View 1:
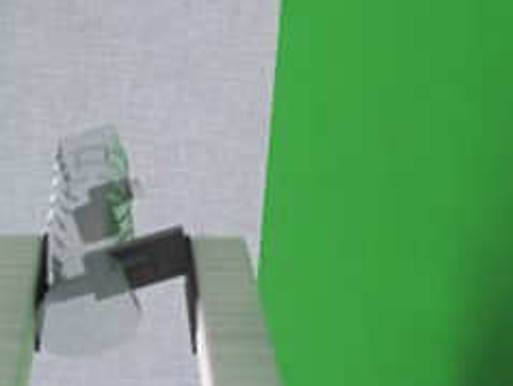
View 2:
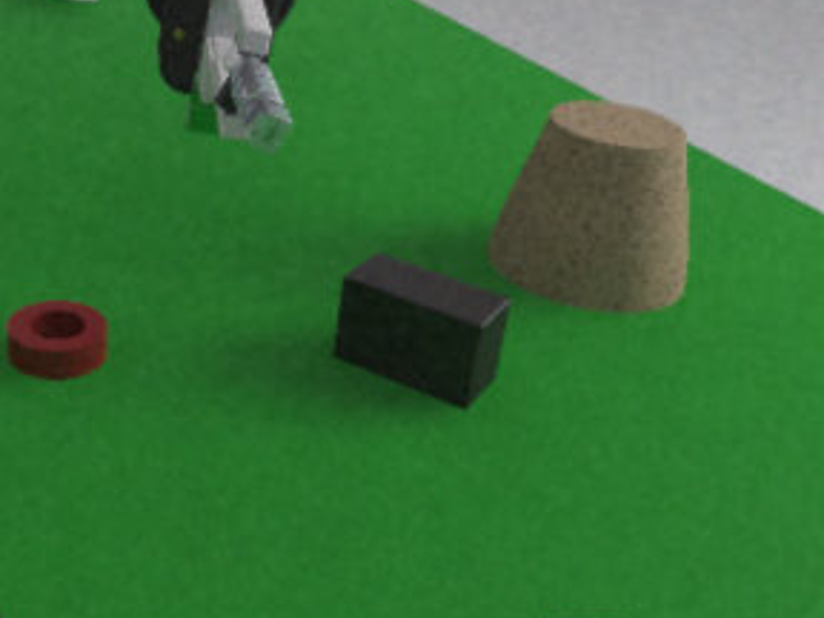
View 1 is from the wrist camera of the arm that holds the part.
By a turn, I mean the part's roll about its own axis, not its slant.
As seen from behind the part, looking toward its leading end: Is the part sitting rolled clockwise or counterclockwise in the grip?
counterclockwise

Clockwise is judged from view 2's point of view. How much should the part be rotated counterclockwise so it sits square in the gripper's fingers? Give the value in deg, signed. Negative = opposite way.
18

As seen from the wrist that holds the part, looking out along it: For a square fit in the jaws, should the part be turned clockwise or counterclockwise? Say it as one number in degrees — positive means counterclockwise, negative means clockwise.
-18
